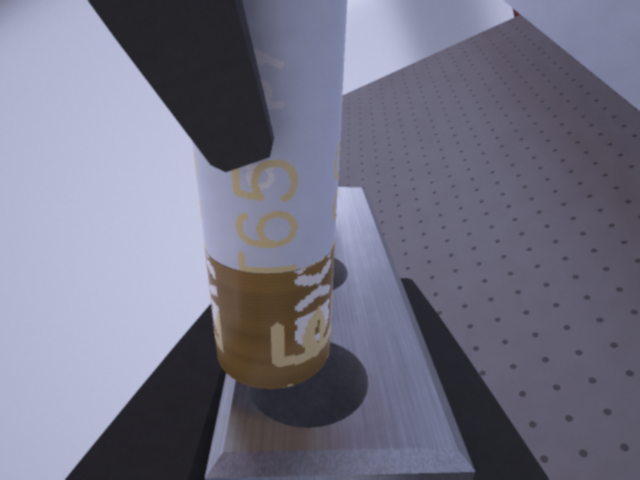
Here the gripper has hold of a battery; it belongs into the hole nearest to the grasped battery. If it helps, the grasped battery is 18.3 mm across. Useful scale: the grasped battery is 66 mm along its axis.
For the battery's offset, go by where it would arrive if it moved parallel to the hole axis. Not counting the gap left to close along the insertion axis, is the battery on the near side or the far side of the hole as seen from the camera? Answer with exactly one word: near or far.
far
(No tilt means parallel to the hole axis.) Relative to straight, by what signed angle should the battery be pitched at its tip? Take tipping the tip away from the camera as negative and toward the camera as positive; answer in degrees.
+3°
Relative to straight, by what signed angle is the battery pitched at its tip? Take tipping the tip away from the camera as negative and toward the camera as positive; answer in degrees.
-3°
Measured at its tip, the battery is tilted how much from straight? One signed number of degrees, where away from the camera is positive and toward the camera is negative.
+3°
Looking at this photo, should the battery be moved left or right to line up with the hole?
It should be moved right.
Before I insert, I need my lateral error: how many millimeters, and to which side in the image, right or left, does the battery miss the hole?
5 mm, left
